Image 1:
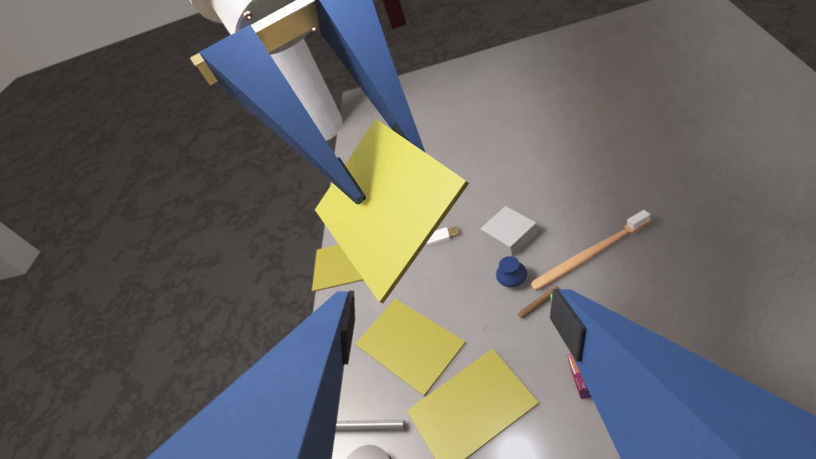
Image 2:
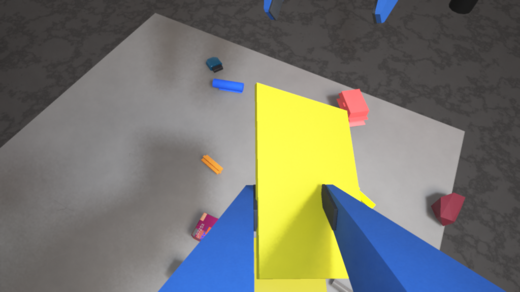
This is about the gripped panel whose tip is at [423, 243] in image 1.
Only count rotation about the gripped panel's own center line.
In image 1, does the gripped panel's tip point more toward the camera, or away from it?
toward
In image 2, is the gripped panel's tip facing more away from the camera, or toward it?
away
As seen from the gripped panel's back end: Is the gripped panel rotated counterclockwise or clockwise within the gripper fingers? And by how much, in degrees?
clockwise, 27 deg
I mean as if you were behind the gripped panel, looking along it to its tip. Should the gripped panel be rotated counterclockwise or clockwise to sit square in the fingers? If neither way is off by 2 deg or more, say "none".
counterclockwise
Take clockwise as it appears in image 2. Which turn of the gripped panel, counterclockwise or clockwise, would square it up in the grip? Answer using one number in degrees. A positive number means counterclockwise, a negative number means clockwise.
27
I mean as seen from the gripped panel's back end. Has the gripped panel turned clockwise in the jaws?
yes
